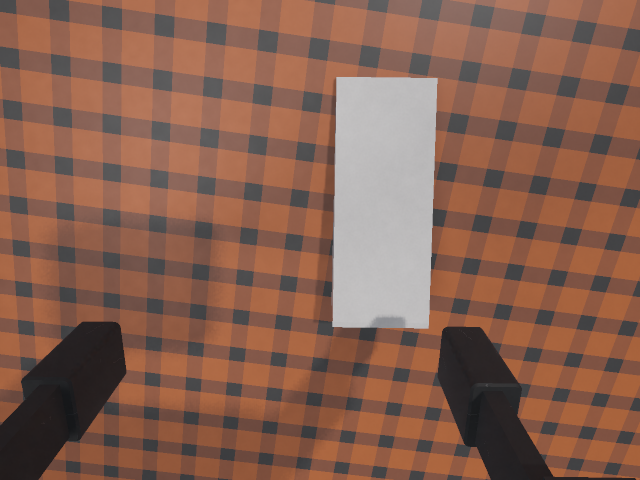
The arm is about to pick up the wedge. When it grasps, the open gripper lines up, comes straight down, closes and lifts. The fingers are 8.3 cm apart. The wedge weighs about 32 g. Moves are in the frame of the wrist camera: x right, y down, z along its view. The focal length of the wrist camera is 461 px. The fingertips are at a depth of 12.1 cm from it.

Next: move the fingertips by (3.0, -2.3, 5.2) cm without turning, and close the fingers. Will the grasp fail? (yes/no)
no

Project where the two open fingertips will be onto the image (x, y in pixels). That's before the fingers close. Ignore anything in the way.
(263, 255) and (484, 258)

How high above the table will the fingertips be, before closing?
0.4 cm

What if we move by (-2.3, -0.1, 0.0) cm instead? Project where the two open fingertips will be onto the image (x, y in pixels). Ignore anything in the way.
(37, 345) and (352, 350)

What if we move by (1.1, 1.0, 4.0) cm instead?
(203, 350) and (440, 353)
